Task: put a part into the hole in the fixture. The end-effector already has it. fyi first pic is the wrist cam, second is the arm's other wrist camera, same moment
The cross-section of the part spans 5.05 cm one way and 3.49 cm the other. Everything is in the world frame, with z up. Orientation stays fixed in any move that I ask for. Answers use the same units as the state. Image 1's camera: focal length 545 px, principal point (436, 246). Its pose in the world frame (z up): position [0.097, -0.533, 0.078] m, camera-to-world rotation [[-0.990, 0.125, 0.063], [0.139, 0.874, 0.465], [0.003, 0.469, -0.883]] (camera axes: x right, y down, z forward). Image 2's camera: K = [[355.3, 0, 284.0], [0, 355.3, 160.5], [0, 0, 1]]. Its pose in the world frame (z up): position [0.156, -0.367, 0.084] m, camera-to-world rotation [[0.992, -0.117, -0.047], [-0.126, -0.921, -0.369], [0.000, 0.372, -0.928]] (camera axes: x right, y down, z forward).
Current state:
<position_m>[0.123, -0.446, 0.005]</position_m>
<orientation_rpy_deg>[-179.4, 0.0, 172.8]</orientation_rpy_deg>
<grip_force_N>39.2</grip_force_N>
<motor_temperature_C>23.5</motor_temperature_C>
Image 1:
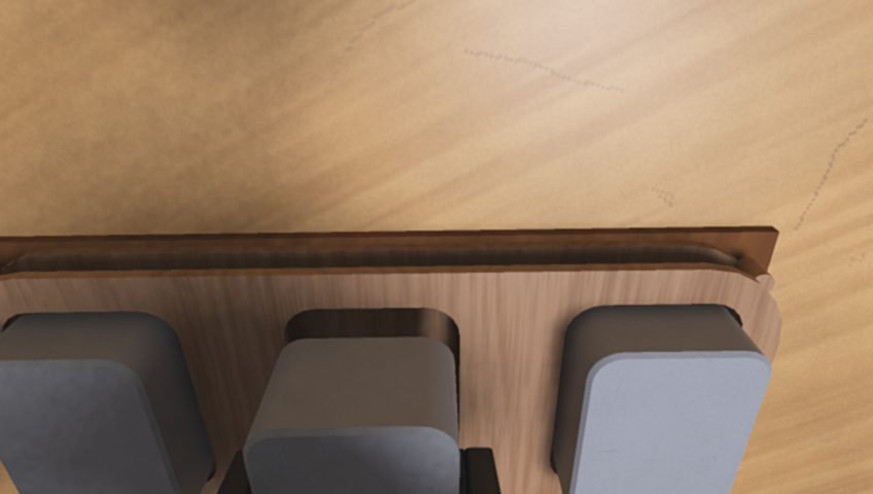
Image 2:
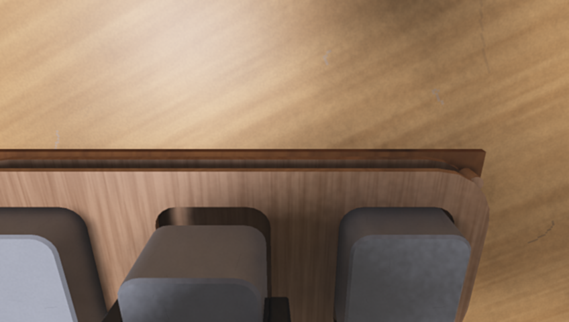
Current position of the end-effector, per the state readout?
[0.123, -0.446, 0.005]
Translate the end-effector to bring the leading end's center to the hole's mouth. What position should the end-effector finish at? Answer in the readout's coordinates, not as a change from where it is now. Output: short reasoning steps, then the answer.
Now at [0.123, -0.446, 0.005]
Move by [0.000, 0.000, -0.008]
x: 0.123 + 0.000 = 0.123
y: -0.446 + 0.000 = -0.446
z: 0.005 - 0.008 = -0.003
Answer: [0.123, -0.446, -0.003]
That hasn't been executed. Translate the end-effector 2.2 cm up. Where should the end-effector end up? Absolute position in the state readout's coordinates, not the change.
[0.123, -0.446, 0.027]
